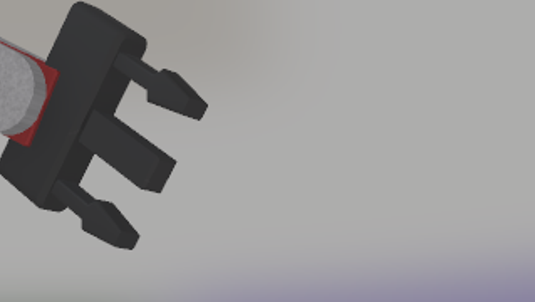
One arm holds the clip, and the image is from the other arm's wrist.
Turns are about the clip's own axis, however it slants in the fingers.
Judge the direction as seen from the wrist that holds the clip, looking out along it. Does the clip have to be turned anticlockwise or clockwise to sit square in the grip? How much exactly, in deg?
3.9° anticlockwise
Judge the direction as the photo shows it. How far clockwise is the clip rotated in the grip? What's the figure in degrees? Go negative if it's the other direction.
-3.9
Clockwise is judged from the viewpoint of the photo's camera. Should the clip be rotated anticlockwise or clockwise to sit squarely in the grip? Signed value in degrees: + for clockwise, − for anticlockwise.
+3.9
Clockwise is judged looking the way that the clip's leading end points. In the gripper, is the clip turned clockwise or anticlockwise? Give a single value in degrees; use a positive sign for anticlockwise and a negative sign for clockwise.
-3.9
